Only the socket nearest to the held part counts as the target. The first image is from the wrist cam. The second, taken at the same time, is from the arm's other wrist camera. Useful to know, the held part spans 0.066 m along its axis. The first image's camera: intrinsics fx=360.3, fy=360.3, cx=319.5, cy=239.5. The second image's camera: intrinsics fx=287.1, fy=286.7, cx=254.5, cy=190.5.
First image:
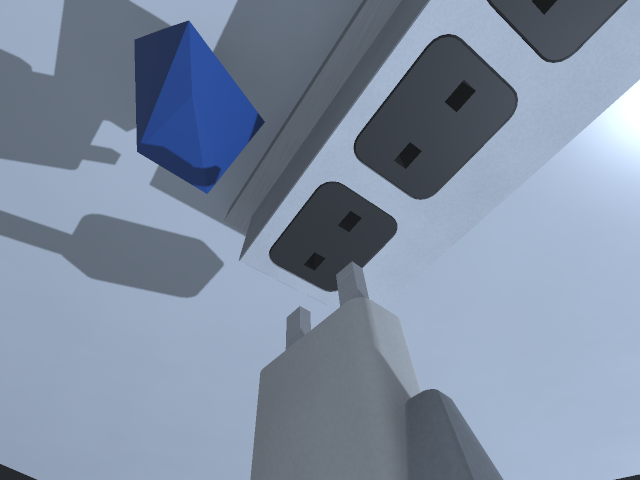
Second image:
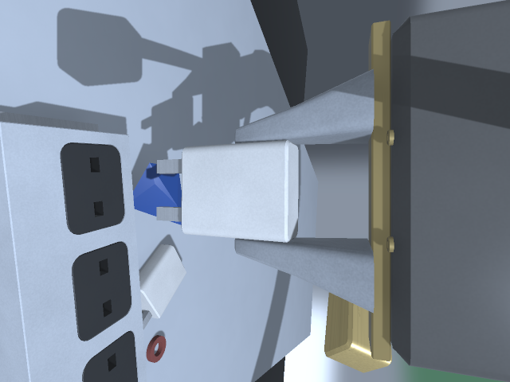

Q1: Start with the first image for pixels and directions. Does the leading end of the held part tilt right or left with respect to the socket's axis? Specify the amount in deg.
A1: 2.6° left
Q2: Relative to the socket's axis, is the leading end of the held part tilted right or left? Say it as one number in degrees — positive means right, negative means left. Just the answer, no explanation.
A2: -2.6
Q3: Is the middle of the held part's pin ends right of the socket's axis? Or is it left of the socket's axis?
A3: Left
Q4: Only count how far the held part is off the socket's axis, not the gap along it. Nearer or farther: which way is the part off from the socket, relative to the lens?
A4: Nearer
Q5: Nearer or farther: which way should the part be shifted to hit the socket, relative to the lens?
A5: Farther
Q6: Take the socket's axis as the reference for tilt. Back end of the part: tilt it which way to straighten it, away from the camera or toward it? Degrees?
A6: Toward the camera, 2.2°
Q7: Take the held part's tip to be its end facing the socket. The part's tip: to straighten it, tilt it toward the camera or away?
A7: Away, by 2.2°.
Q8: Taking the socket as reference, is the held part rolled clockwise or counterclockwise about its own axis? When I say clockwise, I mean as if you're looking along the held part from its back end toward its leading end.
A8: Clockwise
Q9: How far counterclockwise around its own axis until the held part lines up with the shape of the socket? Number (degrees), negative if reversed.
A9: 6.0
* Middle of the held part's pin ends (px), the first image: [322, 292]
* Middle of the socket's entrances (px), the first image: [331, 242]
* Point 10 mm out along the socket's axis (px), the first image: [332, 258]
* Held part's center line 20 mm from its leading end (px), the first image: [327, 351]
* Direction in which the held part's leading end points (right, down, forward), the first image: [-0.05, -0.60, 0.80]
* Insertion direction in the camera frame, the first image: [0.00, -0.57, 0.82]
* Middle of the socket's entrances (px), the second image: [96, 187]
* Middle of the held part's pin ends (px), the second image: [158, 190]
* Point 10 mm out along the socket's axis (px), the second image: [112, 187]
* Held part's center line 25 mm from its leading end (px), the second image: [203, 190]
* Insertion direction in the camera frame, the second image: [-0.94, 0.00, 0.34]
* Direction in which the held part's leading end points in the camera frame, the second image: [-0.92, -0.01, 0.40]
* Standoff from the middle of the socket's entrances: 32 mm
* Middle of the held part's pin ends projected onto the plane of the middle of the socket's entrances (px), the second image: [107, 189]
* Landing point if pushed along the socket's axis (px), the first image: [321, 231]
